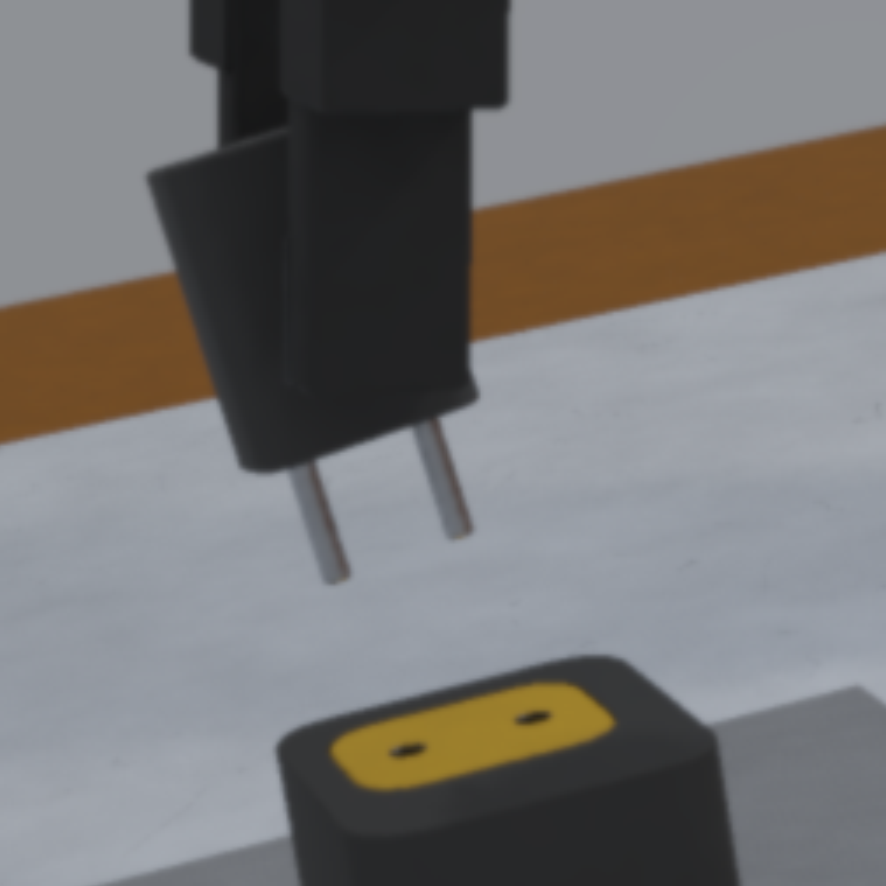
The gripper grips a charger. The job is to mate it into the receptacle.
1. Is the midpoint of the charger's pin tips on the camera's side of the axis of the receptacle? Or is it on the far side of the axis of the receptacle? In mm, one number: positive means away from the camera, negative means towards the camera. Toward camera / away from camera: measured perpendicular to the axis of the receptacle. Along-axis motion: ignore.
+2.2

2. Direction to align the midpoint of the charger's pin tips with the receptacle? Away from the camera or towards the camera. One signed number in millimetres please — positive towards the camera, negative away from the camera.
+2.2

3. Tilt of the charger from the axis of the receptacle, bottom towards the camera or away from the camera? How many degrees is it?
7° towards

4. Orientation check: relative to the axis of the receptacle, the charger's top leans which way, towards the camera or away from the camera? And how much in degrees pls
7° away

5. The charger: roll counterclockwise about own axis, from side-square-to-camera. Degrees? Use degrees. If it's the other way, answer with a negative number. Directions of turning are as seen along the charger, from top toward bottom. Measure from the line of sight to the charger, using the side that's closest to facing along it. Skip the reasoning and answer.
+13

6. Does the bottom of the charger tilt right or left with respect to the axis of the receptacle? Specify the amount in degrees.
8° right

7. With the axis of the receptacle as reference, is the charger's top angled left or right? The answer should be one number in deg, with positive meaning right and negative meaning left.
-8
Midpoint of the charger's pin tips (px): [400, 558]
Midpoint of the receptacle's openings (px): [471, 734]
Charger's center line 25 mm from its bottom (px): [347, 393]
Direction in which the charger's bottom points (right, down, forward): [0.29, 0.95, 0.10]

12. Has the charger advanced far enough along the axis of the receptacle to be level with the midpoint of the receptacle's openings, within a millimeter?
No
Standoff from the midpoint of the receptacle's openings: 27.1 mm
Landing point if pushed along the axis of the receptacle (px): [431, 736]
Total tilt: 11°
